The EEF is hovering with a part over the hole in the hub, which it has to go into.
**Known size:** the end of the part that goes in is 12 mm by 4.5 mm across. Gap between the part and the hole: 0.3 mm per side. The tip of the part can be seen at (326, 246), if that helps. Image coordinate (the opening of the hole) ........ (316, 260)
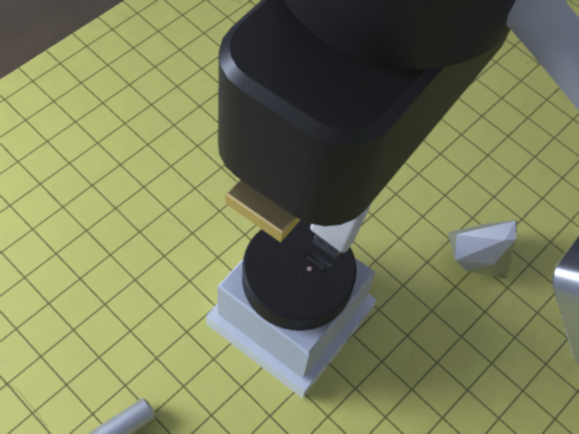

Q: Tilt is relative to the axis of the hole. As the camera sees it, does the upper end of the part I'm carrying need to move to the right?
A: No
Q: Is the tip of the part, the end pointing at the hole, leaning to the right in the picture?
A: No
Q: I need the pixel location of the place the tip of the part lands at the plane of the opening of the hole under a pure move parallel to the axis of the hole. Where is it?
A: (322, 264)
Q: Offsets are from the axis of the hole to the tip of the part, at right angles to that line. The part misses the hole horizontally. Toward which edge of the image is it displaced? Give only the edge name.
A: right
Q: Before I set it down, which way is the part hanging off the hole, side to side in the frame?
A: Right
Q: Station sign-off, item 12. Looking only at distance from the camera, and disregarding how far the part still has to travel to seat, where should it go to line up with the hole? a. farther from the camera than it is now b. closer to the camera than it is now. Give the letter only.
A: a
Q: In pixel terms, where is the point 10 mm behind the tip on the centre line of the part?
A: (331, 236)
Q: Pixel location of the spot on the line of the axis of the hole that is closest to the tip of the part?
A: (320, 242)
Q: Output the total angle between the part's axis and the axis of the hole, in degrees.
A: 4°
